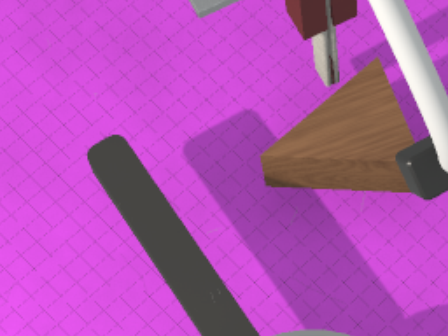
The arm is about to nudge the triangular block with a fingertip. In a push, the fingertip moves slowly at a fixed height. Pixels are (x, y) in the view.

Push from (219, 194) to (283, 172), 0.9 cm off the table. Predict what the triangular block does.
It slides along with almost no turn.
